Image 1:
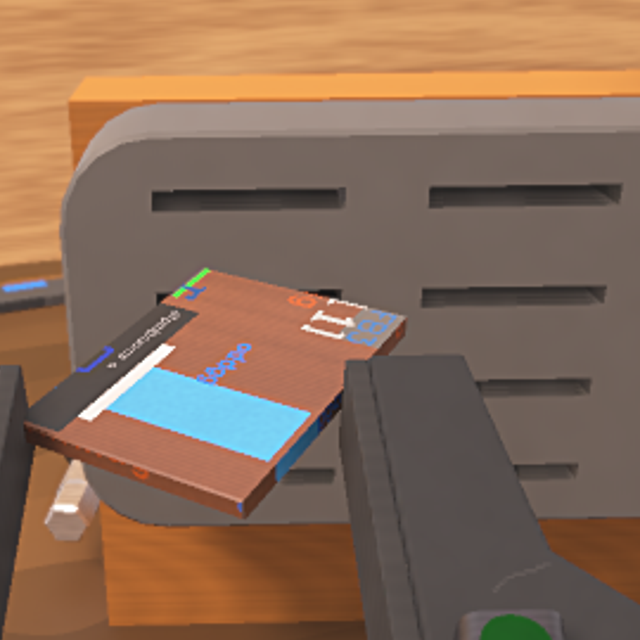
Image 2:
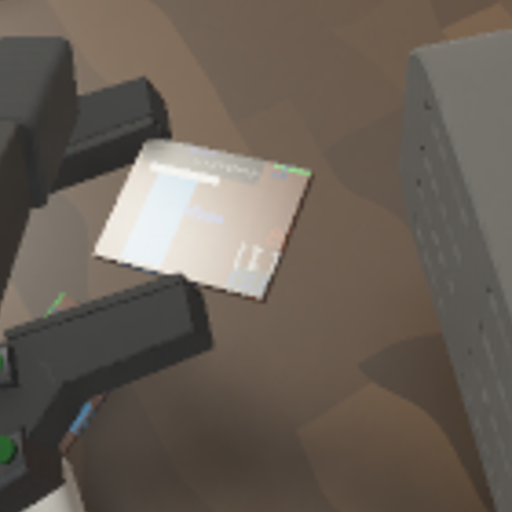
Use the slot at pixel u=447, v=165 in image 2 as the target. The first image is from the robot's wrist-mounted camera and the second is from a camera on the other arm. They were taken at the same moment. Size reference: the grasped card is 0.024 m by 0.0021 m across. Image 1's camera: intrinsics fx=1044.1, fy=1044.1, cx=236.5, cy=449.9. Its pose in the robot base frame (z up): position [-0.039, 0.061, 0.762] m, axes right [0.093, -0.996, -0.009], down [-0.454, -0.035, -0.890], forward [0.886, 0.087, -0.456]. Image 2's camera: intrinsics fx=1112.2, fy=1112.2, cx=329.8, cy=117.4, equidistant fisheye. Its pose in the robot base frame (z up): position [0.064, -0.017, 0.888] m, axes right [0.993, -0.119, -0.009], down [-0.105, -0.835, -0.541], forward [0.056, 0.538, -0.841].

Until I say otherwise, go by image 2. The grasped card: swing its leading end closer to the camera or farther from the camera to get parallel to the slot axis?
Farther
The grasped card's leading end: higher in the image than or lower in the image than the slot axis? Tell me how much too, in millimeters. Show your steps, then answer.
Leading end at x=289, y=236, slot at x=447, y=165
Gap along the axis ≈ 27.8 mm
Pushed straight in, it lands at x=452, y=199
Its miss has a component of 34.7 px down in the image
Scale that way ≈ 6.03 px/mm
Offset = 34.7 / 6.03 = 5.8 mm
=> Lower, 5.8 mm
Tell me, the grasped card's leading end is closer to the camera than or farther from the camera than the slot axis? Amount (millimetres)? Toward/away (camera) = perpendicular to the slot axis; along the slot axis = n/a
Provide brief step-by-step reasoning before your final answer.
Image 2: leading end at x=289, y=236, slot at x=447, y=165
Image 1: leading end at x=301, y=299, slot at x=248, y=200
Let g be the gap along the axis, d the offset away from image 2's camera, and s the offset downward in image 2
s ≈ 5.8 mm
In image 2 it looks 27.5 mm out along the axis: 0.98 g + 0.21 d = 27.5
In image 1 it looks 10.9 mm out along the axis: 0.24 g + 0.79 d + 0.56 s = 10.9
Solving: g = 27.8 mm, d = 1.2 mm
=> Farther, 1.2 mm
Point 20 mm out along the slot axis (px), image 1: x=254, y=244
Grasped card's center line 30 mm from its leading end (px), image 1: x=135, y=455
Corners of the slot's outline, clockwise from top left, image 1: x=151, y=190, x=346, y=187, x=345, y=209, x=152, y=212
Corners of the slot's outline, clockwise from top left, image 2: x=426, y=100, x=469, y=226, x=468, y=234, x=425, y=109
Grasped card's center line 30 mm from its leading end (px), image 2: x=131, y=198
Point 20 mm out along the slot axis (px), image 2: x=329, y=191
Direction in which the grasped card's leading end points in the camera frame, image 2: [0.93, 0.18, -0.34]
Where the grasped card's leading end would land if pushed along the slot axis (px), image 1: x=284, y=228
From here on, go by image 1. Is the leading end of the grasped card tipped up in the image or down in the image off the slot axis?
Up
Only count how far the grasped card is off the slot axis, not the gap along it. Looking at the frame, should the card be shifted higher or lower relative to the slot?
Higher
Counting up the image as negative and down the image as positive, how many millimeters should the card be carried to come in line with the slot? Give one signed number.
-3.7 mm
